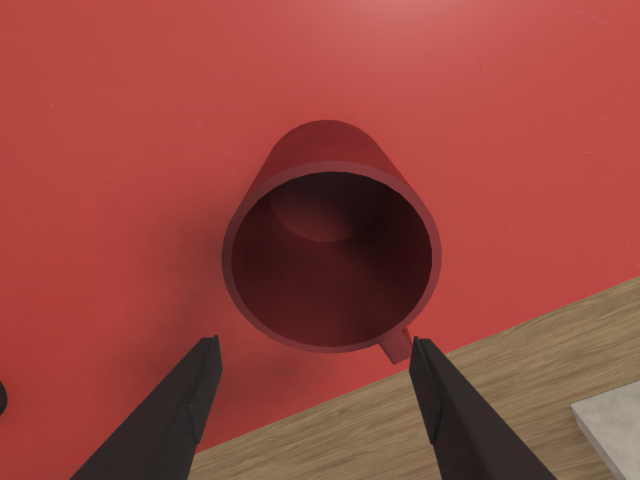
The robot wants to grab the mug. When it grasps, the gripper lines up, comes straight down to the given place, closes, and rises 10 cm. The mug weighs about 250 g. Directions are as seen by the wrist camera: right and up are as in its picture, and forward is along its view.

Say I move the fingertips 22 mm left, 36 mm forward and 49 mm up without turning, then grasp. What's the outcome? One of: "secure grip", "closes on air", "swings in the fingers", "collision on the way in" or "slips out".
secure grip

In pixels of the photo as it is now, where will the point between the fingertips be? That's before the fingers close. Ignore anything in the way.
(265, 208)
